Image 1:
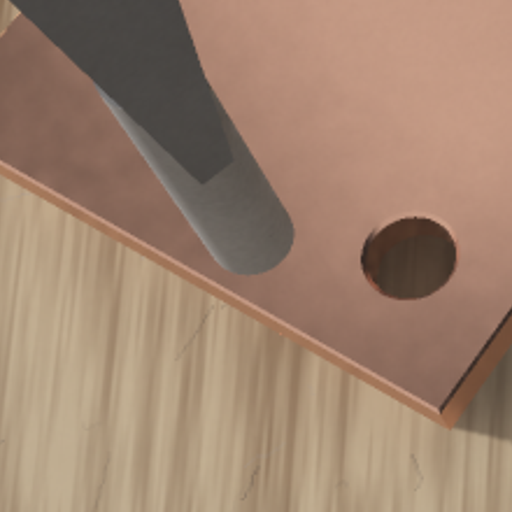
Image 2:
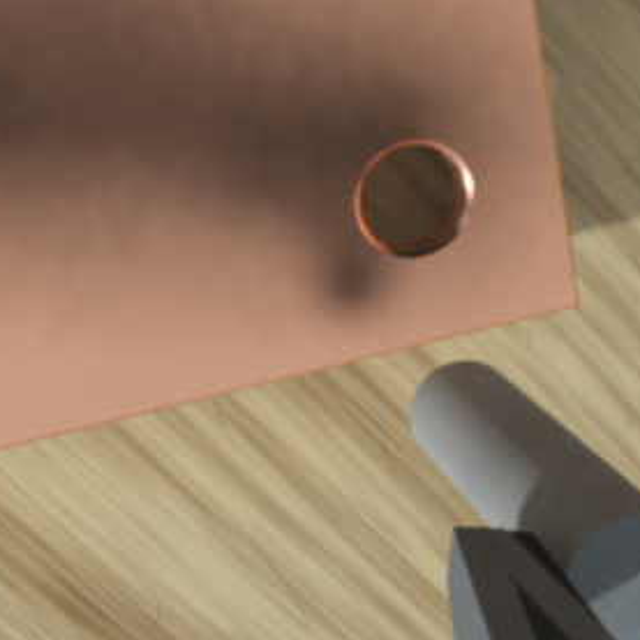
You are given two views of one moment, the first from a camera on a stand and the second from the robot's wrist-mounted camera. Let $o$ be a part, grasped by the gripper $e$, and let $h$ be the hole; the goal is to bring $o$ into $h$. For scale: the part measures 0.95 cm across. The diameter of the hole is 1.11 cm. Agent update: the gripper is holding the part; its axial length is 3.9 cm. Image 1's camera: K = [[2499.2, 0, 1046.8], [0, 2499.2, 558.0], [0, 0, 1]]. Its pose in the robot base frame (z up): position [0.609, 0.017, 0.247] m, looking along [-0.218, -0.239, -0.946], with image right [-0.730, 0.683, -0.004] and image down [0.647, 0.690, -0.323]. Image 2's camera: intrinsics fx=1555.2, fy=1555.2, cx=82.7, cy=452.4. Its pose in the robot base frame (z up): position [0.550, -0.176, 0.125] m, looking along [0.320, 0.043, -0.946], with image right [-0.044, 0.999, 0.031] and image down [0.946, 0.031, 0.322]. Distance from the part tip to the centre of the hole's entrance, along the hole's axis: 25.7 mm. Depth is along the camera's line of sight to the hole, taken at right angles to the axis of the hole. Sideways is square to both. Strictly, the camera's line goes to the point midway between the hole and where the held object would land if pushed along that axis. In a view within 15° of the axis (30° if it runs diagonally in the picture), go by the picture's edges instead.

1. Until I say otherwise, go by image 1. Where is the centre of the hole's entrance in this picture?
(410, 255)

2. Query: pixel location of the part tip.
(251, 236)

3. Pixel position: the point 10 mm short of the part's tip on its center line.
(225, 197)

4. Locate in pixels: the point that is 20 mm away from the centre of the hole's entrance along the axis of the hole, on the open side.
(368, 179)

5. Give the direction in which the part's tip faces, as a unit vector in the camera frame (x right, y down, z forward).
[-0.03, 0.30, 0.95]

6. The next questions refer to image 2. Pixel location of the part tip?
(461, 411)

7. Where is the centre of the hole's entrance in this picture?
(414, 199)

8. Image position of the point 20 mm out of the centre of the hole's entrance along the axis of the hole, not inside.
(465, 236)

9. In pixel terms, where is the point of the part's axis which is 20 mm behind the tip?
(538, 486)

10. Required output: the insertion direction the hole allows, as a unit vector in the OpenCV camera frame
[-0.03, -0.32, 0.95]

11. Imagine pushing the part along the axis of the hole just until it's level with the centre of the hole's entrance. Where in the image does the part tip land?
(397, 339)

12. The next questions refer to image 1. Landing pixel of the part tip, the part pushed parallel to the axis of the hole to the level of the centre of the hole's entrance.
(315, 330)

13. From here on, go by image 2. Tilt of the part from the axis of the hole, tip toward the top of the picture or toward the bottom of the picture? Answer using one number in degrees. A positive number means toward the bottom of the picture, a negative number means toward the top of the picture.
+0.4

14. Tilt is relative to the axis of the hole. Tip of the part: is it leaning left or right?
Left.

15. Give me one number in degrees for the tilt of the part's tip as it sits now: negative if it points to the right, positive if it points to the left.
+2.0°

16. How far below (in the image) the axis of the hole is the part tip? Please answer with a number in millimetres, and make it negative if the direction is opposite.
+14.7

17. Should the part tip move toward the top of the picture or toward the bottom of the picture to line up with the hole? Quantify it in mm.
14.7 mm up
